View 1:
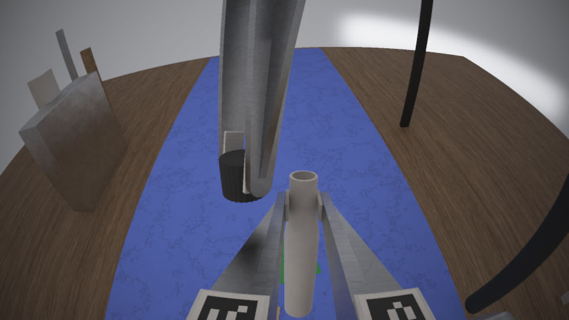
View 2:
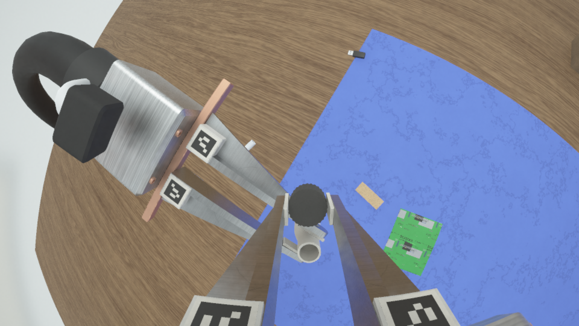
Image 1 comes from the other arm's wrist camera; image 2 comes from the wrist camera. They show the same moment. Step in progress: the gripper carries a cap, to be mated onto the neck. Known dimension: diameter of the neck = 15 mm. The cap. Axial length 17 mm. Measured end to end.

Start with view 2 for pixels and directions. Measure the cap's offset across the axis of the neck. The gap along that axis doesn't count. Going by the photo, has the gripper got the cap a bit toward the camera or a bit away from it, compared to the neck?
A bit toward the camera, 34.5 mm.
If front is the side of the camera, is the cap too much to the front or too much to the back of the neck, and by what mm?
Too much to the front, 34.5 mm.
